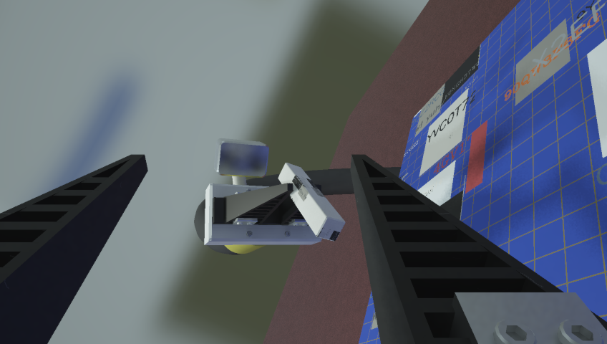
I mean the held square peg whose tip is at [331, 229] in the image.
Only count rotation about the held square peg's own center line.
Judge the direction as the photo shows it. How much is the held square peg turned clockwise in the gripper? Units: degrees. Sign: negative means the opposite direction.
15

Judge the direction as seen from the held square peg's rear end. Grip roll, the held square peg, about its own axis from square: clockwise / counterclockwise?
Counterclockwise

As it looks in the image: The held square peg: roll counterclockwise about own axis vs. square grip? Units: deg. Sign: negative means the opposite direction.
-15

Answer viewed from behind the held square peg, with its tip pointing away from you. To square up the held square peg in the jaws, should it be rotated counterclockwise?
No
